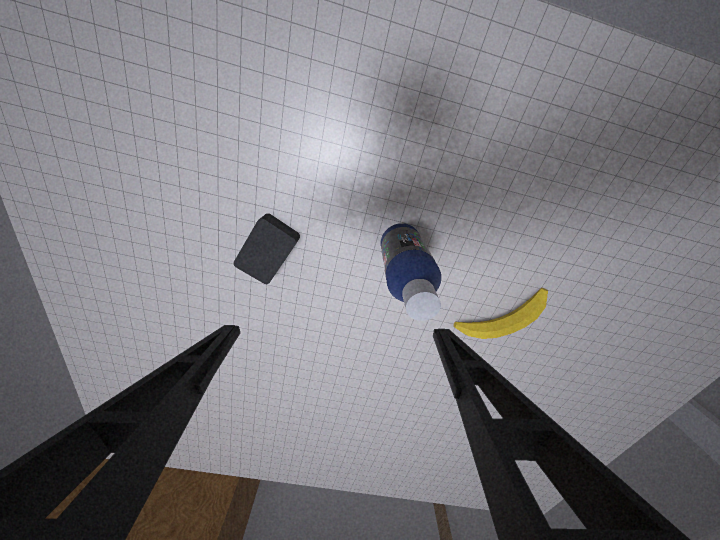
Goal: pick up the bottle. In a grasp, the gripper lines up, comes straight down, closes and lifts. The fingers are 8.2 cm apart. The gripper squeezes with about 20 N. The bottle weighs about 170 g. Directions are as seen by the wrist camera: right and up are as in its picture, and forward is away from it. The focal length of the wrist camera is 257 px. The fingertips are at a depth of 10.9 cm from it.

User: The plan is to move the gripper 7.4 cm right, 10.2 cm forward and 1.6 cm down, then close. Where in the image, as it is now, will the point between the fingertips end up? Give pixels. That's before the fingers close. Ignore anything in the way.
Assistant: (438, 321)

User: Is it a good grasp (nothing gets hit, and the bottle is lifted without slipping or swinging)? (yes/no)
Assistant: no
